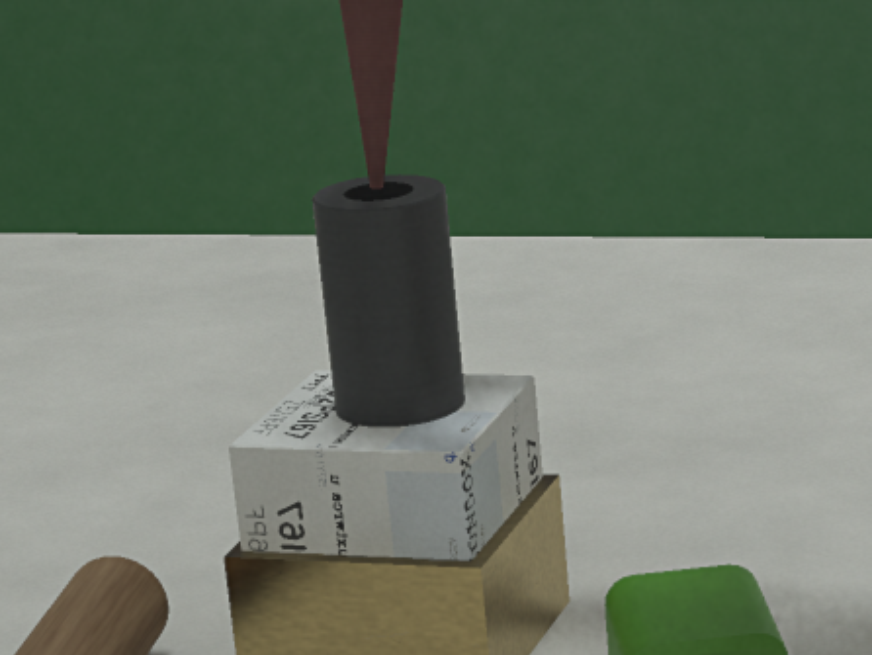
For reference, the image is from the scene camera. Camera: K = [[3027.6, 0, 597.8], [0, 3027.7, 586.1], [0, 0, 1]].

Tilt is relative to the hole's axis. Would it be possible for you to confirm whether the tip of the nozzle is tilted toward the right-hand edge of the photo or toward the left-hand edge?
It is tilted toward the left-hand edge.
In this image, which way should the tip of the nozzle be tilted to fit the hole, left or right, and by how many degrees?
Right, 4 degrees
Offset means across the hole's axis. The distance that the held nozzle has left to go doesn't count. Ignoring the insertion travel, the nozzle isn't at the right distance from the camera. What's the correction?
Move it farther from the camera.
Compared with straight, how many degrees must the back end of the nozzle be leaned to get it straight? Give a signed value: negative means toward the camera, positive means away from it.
-6°
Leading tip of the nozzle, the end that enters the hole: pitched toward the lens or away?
Toward the lens
